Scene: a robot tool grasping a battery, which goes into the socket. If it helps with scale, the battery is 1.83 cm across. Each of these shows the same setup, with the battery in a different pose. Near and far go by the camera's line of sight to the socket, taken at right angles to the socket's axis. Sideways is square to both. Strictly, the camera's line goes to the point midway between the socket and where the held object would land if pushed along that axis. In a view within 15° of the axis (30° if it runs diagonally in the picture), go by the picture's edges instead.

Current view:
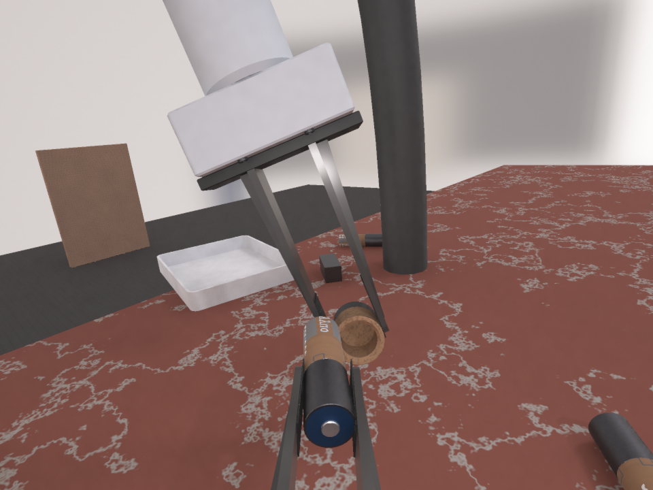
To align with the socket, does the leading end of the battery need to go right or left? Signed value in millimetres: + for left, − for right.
-19.2
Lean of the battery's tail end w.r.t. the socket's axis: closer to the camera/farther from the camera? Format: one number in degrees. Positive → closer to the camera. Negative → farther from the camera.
-9
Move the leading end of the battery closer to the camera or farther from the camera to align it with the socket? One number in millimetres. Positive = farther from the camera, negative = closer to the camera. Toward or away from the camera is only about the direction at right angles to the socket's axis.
+8.1
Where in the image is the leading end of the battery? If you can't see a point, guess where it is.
(321, 332)
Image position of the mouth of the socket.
(359, 341)

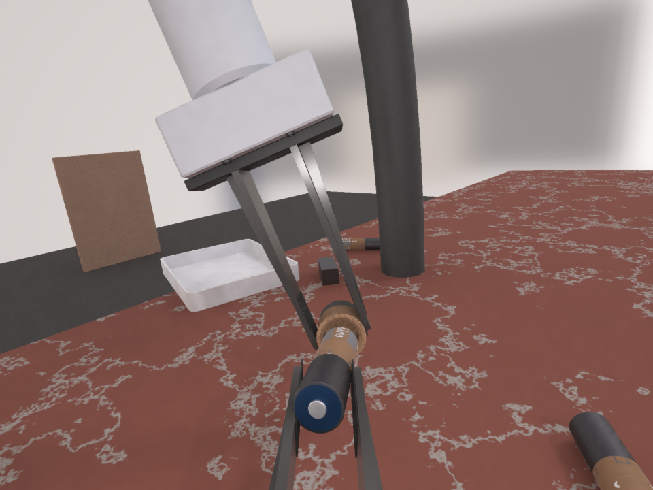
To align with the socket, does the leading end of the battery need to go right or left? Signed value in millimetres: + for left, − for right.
-0.4
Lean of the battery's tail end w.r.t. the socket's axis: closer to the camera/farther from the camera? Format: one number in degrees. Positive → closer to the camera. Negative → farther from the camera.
+2
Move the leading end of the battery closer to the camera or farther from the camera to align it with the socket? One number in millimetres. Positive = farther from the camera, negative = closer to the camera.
0.0
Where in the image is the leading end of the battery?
(340, 344)
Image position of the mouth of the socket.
(341, 338)

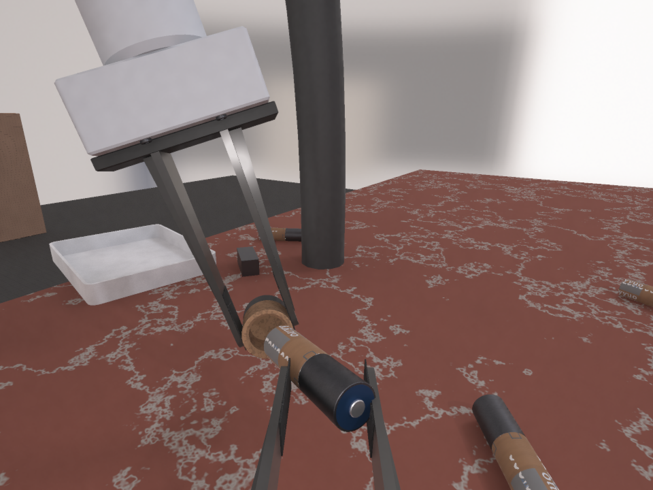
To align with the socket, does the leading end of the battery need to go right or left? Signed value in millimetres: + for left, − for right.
+5.8
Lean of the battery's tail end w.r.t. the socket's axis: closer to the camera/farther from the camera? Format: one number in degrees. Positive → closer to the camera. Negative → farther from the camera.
-2
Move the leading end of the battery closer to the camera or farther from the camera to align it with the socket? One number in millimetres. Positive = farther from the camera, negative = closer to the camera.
-2.2
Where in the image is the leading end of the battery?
(280, 343)
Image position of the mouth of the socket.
(268, 334)

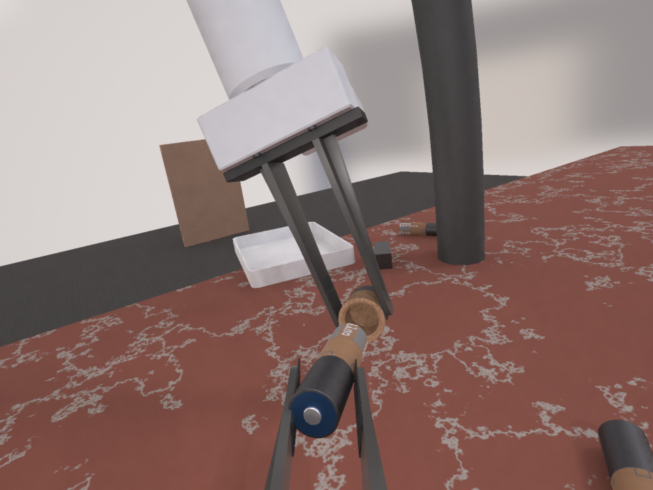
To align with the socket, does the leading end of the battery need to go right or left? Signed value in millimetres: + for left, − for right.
-0.9
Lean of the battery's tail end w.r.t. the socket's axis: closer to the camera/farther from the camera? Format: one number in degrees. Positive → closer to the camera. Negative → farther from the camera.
0
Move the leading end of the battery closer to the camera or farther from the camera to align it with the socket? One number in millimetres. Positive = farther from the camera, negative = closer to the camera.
-2.6
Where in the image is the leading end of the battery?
(350, 340)
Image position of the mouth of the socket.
(361, 321)

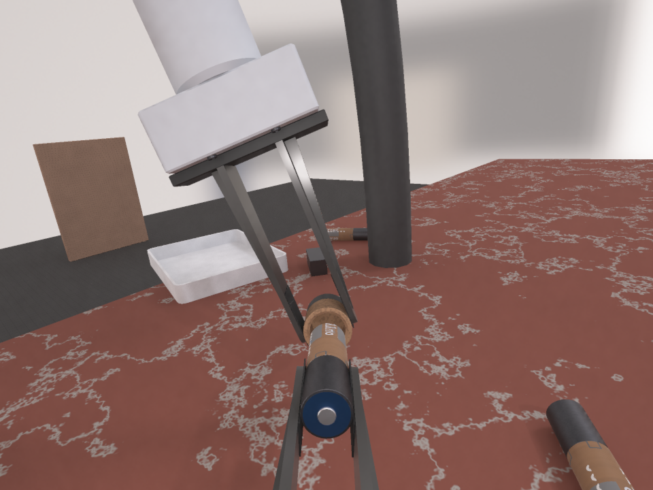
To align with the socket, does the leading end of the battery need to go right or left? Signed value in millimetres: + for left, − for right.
0.0
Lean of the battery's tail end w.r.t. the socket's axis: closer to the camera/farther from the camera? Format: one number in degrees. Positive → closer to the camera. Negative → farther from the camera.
0
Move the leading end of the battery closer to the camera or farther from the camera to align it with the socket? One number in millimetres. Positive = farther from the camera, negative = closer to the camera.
0.0
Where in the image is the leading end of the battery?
(327, 340)
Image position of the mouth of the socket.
(327, 331)
